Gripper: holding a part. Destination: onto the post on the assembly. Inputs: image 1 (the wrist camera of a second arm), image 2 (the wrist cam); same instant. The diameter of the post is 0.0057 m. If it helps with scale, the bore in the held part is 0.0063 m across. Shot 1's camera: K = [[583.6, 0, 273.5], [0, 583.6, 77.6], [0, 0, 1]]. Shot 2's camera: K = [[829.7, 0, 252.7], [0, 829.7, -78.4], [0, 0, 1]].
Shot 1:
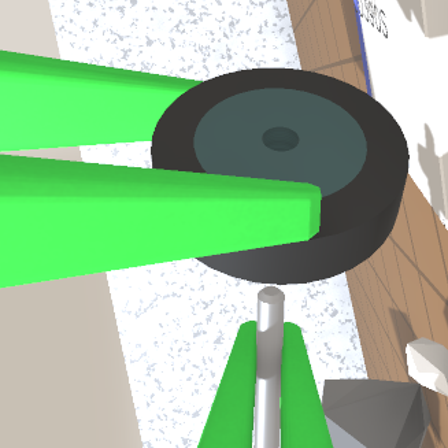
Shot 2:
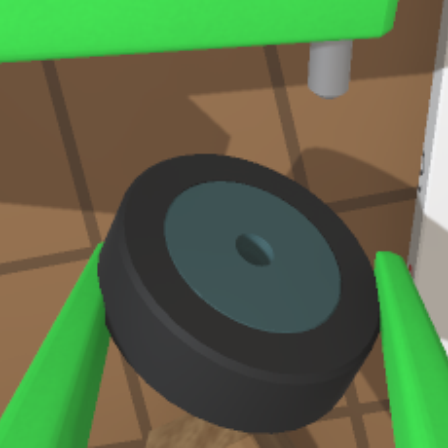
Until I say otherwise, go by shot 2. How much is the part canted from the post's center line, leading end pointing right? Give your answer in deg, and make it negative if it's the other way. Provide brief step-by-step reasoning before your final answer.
Leading end at (254, 249)
10 mm back along its center line: (230, 295)
If it were straight, that would be at (252, 300)
The difference has a component of 22.1 px left
At about 6.39 px/mm, that's 22.1 / 6.39 = 3.5 mm
Its back end leans asin(3.5 / 10) = 20° that way, so its leading end points right
Answer: 20
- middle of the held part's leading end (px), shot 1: (277, 184)
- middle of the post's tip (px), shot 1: (271, 290)
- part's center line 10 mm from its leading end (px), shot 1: (280, 141)
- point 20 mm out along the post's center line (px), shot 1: (273, 202)
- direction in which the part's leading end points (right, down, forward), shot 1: [-0.04, 0.82, 0.57]
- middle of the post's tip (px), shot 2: (327, 92)
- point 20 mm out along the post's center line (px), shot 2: (318, 208)
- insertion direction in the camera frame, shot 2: [0.03, -0.93, -0.36]
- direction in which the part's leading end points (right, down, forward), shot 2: [0.38, -0.86, -0.34]
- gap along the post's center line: 28.3 mm
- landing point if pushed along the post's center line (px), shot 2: (261, 89)
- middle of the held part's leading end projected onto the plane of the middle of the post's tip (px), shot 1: (273, 319)
